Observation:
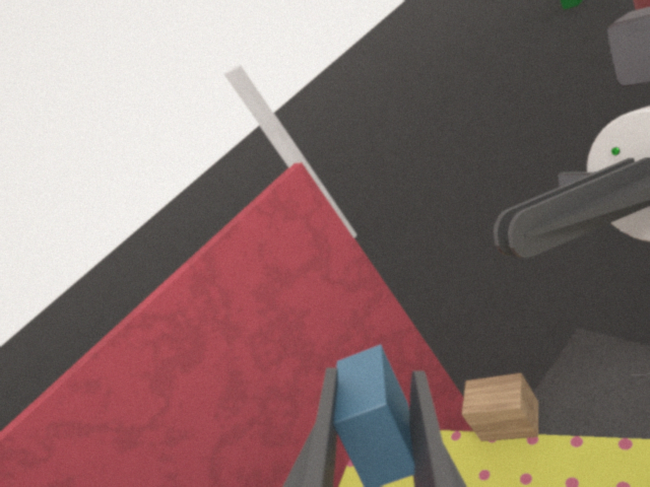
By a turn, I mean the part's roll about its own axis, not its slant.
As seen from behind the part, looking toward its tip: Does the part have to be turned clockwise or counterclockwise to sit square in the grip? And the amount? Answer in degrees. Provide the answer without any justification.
clockwise, 24 degrees

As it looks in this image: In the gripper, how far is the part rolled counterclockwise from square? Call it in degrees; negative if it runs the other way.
24

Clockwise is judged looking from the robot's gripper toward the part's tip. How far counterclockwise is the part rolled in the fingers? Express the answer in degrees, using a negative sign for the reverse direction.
24

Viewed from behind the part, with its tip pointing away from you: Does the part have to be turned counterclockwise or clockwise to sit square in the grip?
clockwise
